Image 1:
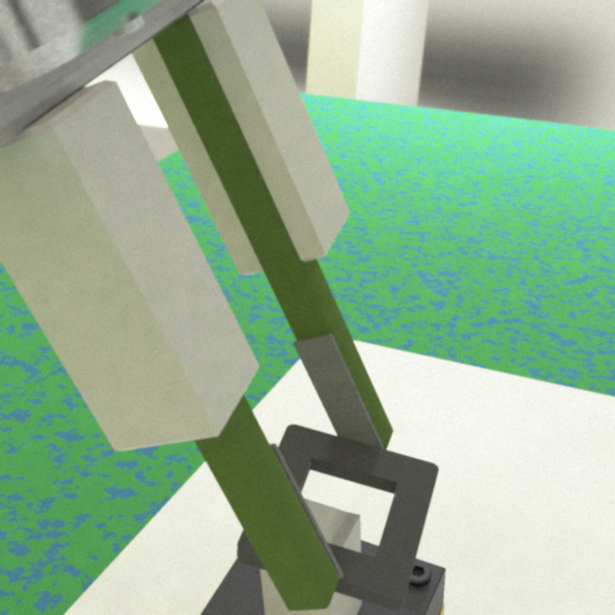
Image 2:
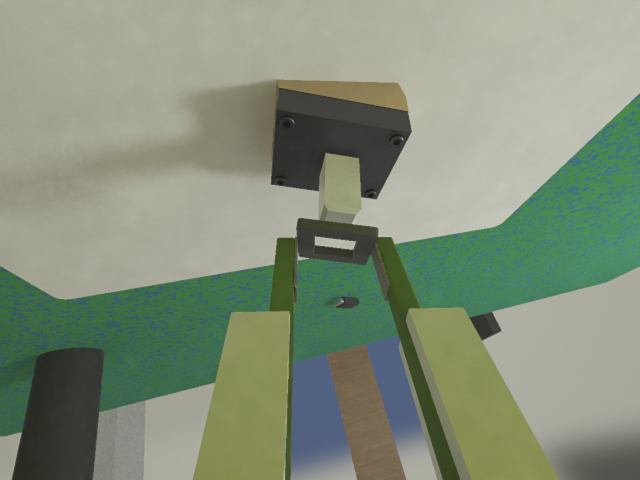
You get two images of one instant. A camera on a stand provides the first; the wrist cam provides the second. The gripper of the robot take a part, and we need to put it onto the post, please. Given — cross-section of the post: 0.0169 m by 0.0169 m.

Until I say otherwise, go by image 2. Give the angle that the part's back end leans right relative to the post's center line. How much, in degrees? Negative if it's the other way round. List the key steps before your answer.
Leading end at (335, 239)
10 mm back along its center line: (333, 259)
If it were straight, that would be at (335, 257)
The difference has a component of 2.2 px left
At about 2.2 px/mm, that's 2.2 / 2.2 = 1.0 mm
Its back end leans asin(1.0 / 10) = 6° that way, so its leading end points right
Final answer: -6
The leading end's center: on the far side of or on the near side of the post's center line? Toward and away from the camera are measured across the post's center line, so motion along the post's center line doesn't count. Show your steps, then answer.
Image 2: leading end at (335, 239), post at (338, 220)
Image 1: leading end at (340, 517), post at (309, 524)
Let g be the gap along the axis, d the offset away from image 2's camera, and s the offset to the right in image 2
s ≈ -1.6 mm
In image 2 it looks 8.6 mm out along the axis: 0.81 g + 0.58 d = 8.6
In image 1 it looks 6.6 mm across the axis (right is positive): 0.97 d + 0.26 s = 6.6
Solving: g = 5.4 mm, d = 7.2 mm
Final answer: Far side
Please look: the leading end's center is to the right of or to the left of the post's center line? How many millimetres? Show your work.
Leading end at (335, 239), post at (338, 220)
Gap along the axis ≈ 5.4 mm
Pushed straight on, it lands at (335, 229)
Its miss has a component of 3.5 px left
Scale that way ≈ 2.13 px/mm
Offset = 3.5 / 2.13 = 1.6 mm
Final answer: Left, 1.6 mm
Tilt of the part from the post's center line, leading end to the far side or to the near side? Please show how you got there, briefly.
Leading end at (335, 239)
10 mm back along its center line: (333, 259)
If it were straight, that would be at (335, 257)
The difference has a component of 1.3 px to the far side
At about 1.07 px/mm, that's 1.3 / 1.07 = 1.2 mm
Its back end leans asin(1.2 / 10) = 7° that way, so its leading end points to the near side
Final answer: Near side
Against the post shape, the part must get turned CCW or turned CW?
CW
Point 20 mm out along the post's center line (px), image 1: (305, 458)
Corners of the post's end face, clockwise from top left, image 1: (295, 494), (348, 512), (324, 555), (269, 536)
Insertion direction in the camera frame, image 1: [0.04, 0.80, 0.59]
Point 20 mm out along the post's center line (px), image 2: (339, 259)
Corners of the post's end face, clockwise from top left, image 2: (327, 210), (356, 214), (348, 230), (322, 227)
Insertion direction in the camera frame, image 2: [0.03, -0.84, 0.53]
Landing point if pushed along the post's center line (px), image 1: (340, 534)
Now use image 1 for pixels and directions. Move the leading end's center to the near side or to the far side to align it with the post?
Far side
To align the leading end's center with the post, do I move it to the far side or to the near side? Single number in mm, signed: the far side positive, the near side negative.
3.3
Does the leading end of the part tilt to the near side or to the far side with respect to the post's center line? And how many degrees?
Far side, 7°
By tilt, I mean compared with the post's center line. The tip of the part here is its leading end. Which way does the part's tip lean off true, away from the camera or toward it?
Away
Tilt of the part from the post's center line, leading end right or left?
Left
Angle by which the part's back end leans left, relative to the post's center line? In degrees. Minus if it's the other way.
-6
